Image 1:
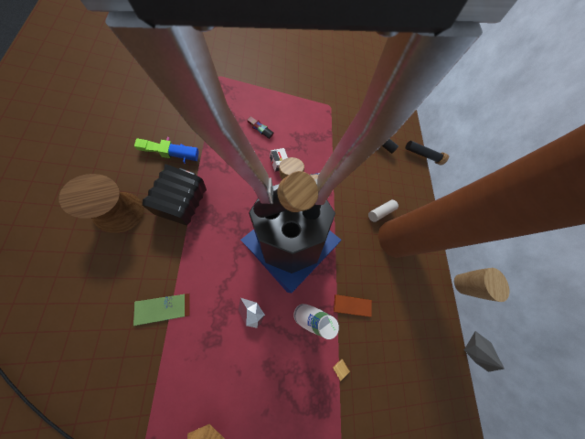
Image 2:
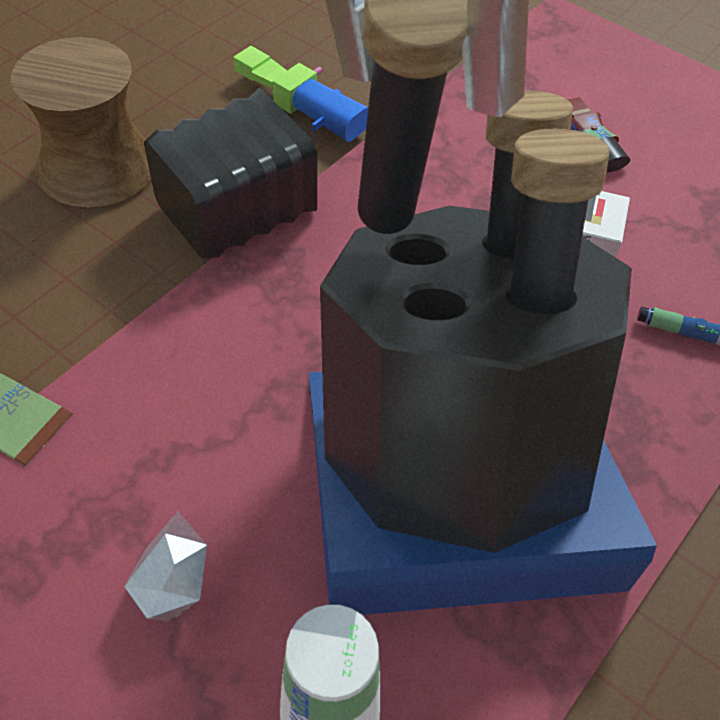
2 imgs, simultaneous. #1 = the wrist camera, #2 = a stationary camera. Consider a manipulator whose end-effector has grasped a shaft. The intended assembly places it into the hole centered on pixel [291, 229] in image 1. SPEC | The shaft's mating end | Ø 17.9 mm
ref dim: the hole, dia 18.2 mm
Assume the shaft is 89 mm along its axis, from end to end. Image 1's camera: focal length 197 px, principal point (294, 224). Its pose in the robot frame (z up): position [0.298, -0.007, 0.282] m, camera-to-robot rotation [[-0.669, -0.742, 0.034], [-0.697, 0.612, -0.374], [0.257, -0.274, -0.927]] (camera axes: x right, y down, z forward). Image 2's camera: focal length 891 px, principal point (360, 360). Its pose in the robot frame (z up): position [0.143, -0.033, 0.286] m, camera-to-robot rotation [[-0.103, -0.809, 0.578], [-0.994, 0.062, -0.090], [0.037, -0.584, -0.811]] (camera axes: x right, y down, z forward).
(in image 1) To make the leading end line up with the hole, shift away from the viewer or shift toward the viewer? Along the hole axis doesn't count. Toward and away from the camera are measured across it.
Toward
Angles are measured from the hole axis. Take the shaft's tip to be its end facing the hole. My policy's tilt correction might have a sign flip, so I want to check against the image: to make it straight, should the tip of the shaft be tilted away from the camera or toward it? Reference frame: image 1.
The tip should be tilted toward the camera.
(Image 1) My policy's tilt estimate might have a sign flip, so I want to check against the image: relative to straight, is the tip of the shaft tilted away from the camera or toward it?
The tip is tilted away from the camera.
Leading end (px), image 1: (262, 209)
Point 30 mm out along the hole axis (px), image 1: (291, 213)
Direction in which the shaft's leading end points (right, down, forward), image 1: [-0.42, 0.06, 0.90]
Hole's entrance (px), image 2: (435, 300)
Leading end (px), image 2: (386, 208)
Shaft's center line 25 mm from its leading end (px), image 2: (393, 164)
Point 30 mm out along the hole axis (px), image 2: (440, 206)
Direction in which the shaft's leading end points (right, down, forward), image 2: [-0.06, 0.34, 0.94]
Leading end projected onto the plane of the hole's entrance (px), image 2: (385, 248)
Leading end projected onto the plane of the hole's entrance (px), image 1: (263, 216)
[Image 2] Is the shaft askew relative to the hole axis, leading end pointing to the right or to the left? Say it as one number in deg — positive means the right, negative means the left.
-5
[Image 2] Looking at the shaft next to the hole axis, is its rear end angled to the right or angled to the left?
Right
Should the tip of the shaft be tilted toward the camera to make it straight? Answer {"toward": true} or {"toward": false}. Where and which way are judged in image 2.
{"toward": true}
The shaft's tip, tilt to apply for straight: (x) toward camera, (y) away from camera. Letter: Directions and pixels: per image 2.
x
